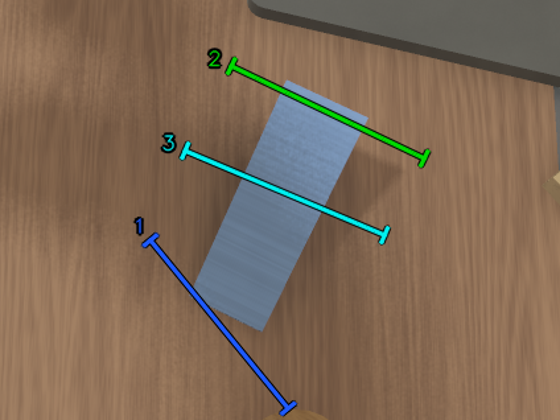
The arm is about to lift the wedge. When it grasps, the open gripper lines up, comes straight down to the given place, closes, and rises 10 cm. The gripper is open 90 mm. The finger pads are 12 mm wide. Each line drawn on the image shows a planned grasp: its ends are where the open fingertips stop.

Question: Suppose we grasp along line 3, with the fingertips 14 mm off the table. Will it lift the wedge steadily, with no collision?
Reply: Yes.
